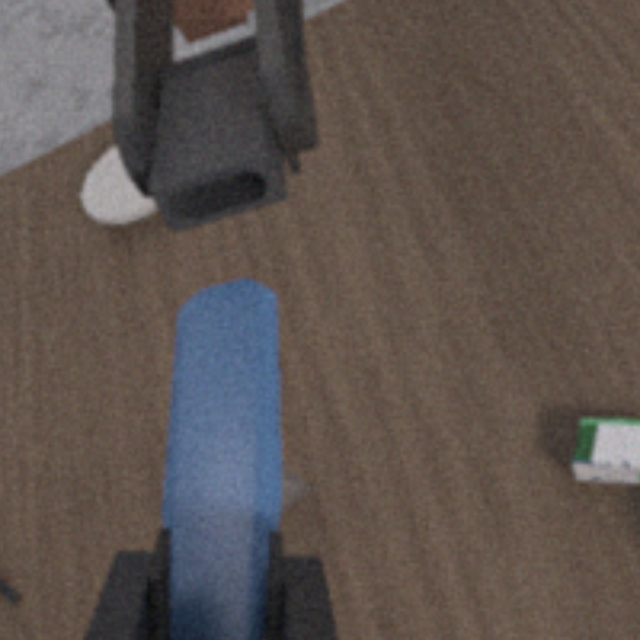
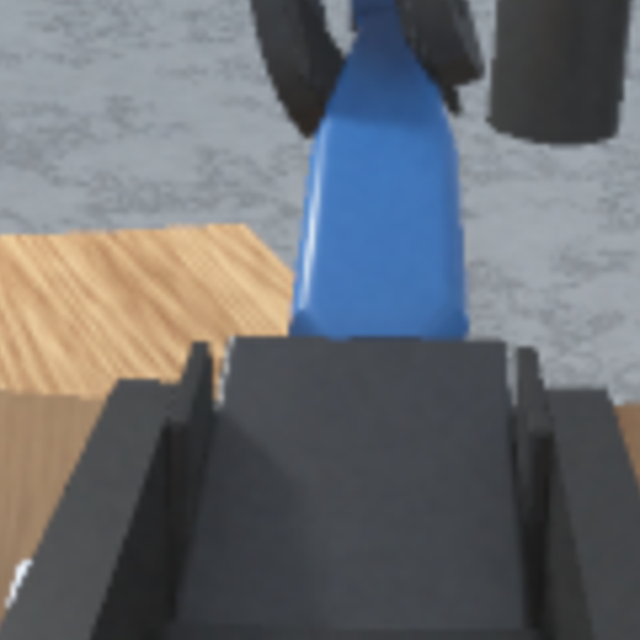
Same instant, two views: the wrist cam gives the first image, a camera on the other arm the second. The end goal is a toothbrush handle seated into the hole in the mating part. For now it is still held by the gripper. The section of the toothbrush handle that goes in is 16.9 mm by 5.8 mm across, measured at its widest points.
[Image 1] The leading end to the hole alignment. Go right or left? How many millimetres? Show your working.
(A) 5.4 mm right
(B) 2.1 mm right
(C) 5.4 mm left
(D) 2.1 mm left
Leading end at (227, 290), hole at (217, 196)
Gap along the axis ≈ 16.8 mm
Pushed straight in, it lands at (228, 225)
Its miss has a component of 11.7 px right
Scale that way ≈ 5.66 px/mm
Offset = 11.7 / 5.66 = 2.1 mm
=> D
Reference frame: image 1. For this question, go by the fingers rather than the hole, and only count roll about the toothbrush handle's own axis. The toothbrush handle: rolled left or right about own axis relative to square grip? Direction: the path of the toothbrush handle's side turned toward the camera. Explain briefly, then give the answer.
Across its leading end, its midline runs from (198, 297) to (256, 283)
Square in the fingers, that would run from (196, 290) to (257, 290)
So it's rolled about 20° left
=> Left
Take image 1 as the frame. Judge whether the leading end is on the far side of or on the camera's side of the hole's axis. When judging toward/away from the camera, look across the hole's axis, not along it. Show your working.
Image 1: leading end at (227, 290), hole at (217, 196)
Image 2: leading end at (377, 352), hole at (365, 391)
Let g be the gap along the axis, d the offset away from image 1's camera, and s the offset to the right in image 1
s ≈ 2.1 mm
In image 1 it looks 15.7 mm out along the axis: 0.63 g + 0.78 d - 0.01 s = 15.7
In image 2 it looks 3.8 mm out along the axis: 0.57 g - 0.75 d - 0.34 s = 3.8
Solving: g = 16.7 mm, d = 6.7 mm
=> Far side
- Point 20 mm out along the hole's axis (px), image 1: (214, 274)
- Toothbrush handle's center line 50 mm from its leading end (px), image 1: (219, 549)
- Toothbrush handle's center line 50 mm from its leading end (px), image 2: (385, 125)
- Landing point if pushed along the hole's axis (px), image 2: (373, 458)
